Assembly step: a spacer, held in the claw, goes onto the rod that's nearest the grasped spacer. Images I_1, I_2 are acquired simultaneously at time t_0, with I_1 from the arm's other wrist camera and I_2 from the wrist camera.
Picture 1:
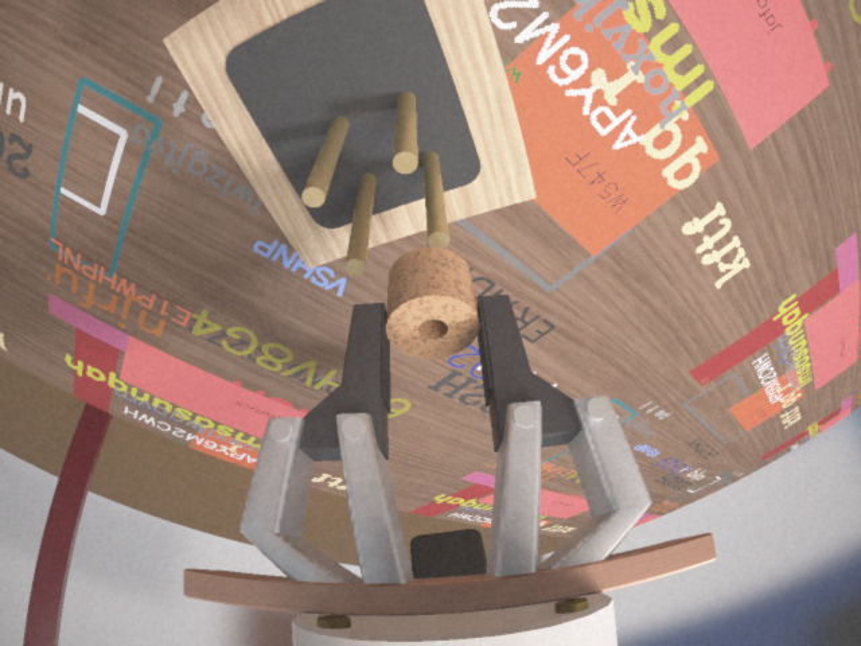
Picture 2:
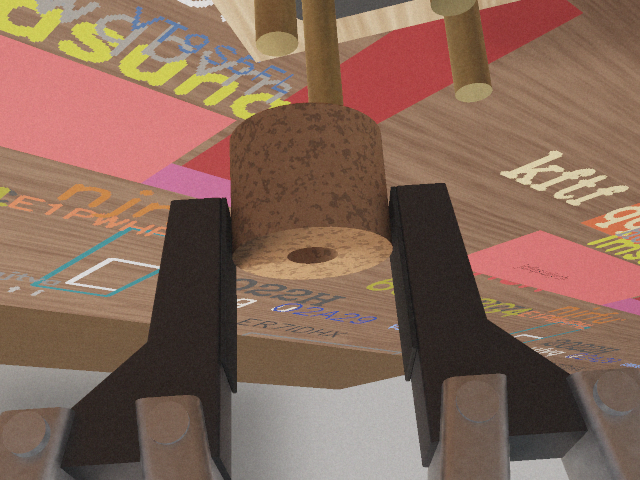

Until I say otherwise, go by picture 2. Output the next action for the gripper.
Shift the spacer 3 mm left. Then slide it straight on.
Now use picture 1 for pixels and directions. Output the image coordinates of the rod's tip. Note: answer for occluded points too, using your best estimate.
(438, 240)
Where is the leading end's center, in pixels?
(429, 279)
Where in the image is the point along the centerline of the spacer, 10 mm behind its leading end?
(431, 306)
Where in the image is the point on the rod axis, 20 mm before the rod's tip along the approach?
(443, 287)
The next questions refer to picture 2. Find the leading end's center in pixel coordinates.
(305, 140)
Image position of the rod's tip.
(277, 44)
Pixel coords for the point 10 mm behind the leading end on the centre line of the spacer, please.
(309, 204)
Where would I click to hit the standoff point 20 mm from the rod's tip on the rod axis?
(283, 164)
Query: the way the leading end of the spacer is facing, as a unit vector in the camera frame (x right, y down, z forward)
[-0.06, -0.94, 0.34]
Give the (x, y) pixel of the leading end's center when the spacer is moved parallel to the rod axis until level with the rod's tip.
(298, 42)
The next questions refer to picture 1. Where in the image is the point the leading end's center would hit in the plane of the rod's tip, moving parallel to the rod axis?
(427, 242)
